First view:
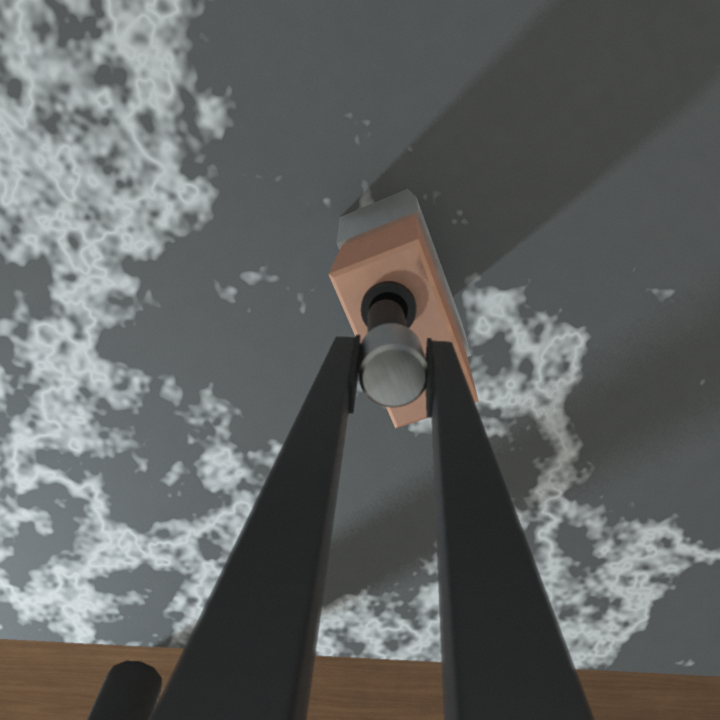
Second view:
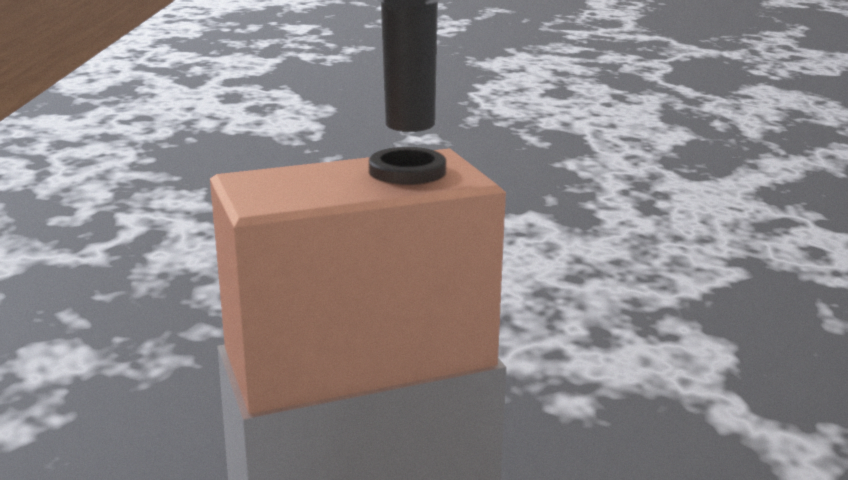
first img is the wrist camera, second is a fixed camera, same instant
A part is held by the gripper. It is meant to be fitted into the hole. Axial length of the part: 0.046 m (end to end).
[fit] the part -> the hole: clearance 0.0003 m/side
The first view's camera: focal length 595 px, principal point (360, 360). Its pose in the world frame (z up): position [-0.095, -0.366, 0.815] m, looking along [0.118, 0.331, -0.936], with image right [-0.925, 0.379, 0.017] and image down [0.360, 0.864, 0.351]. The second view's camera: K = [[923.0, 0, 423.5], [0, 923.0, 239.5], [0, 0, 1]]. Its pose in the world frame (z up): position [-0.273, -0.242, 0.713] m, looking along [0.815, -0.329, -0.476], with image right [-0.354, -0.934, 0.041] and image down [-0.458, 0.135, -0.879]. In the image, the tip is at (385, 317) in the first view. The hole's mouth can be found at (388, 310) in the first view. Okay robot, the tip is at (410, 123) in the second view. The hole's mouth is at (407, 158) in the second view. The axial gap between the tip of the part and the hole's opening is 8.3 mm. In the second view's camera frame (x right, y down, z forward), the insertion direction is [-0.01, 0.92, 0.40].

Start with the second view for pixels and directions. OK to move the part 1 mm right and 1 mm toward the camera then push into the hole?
Not yet. That move goes the wrong way. Swing the part's back end 4° away from the camera, pivoting on its tip. Shift the part 1 mm left and 1 mm toward the camera. Then slide it straight in.
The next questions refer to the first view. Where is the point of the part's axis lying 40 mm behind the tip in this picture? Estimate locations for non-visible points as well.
(392, 368)
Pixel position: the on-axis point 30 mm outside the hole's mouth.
(385, 343)
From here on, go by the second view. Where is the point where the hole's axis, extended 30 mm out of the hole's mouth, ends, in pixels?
(407, 29)
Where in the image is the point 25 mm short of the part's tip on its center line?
(409, 15)
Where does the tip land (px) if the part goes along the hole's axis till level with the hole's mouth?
(410, 157)
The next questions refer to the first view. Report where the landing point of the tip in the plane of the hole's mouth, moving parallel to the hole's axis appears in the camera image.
(386, 309)
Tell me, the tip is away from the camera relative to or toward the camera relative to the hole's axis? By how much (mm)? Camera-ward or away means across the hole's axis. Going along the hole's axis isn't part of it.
toward, 1 mm
